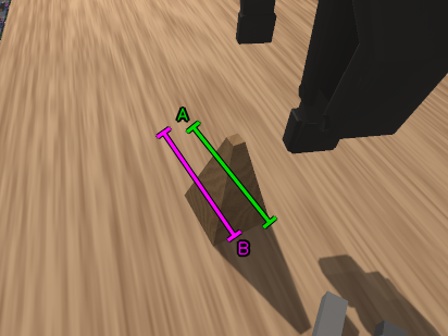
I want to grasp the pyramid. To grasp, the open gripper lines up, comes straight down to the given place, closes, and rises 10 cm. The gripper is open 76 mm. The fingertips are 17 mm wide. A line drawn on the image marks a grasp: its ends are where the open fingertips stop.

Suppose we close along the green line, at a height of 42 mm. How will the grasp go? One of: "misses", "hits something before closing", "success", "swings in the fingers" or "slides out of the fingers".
success
